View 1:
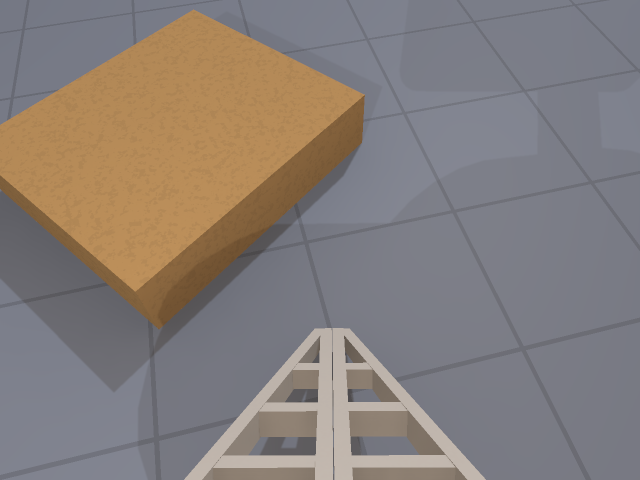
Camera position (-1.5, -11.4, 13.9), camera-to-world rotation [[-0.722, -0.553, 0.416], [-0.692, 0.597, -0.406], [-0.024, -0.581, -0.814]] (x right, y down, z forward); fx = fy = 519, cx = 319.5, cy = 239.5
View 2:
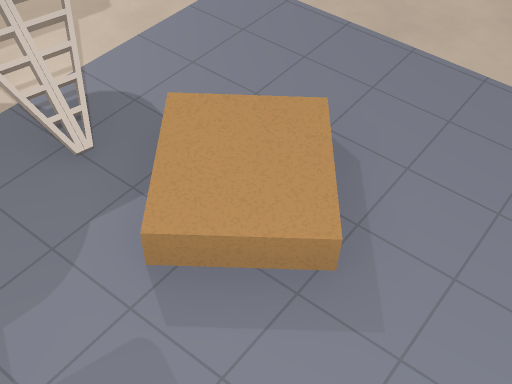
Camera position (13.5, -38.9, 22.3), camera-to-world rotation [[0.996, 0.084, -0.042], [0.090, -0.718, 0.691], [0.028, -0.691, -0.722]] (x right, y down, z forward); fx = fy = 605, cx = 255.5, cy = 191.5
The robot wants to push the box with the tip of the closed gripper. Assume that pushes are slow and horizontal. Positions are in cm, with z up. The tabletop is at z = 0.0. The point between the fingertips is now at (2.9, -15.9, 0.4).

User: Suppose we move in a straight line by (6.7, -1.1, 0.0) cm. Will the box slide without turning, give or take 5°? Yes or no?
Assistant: Yes
